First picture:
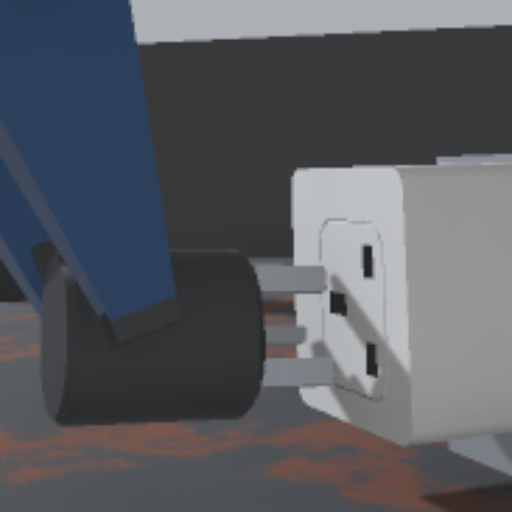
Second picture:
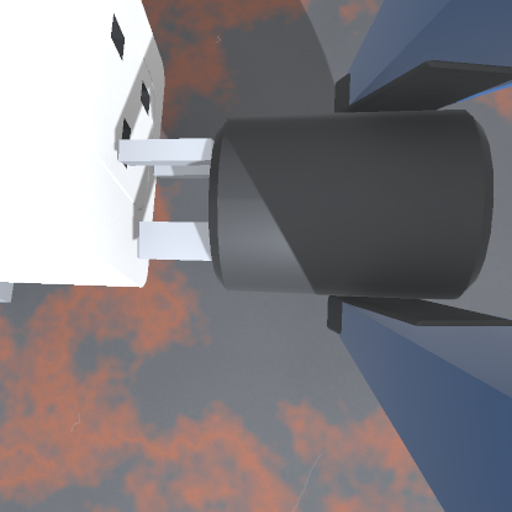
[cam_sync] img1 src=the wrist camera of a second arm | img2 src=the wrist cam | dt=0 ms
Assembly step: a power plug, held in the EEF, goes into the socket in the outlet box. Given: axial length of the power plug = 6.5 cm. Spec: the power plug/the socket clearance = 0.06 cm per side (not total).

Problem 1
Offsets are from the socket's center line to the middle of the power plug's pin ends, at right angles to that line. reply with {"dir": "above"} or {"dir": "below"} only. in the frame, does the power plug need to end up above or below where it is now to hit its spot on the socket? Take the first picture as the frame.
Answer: {"dir": "above"}
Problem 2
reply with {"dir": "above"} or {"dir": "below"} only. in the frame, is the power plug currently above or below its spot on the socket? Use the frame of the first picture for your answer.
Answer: {"dir": "below"}
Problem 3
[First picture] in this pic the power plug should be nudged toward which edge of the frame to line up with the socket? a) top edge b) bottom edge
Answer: a
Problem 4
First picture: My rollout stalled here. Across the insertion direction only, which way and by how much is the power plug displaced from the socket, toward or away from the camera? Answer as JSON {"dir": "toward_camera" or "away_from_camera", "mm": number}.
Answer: {"dir": "away_from_camera", "mm": 19.3}
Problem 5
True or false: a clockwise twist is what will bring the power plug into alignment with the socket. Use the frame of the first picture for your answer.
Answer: True
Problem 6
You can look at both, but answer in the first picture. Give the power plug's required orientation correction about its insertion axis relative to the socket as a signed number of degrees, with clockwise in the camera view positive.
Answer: 16°
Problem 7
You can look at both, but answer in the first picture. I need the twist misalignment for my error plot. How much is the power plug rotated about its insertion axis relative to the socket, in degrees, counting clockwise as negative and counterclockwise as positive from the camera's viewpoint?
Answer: 16°
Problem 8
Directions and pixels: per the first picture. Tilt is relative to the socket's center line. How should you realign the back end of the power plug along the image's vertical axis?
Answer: Tilt it down
